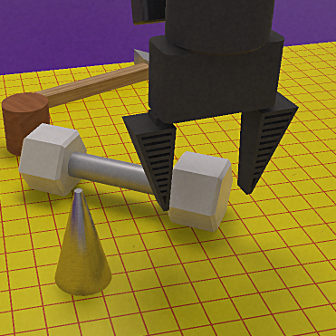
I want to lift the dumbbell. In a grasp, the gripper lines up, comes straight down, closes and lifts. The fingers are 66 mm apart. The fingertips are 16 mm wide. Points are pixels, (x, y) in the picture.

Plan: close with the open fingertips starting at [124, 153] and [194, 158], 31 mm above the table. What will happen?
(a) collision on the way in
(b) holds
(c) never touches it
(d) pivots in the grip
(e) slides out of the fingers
c
